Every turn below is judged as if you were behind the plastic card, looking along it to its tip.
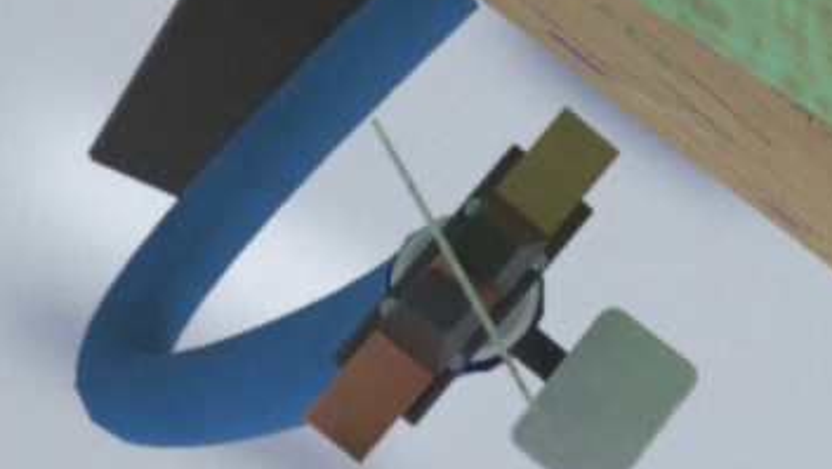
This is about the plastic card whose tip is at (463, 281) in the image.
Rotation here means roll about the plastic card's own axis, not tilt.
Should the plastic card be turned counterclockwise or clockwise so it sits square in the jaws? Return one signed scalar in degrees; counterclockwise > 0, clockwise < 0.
-21
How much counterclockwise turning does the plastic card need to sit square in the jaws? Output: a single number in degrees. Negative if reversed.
-21
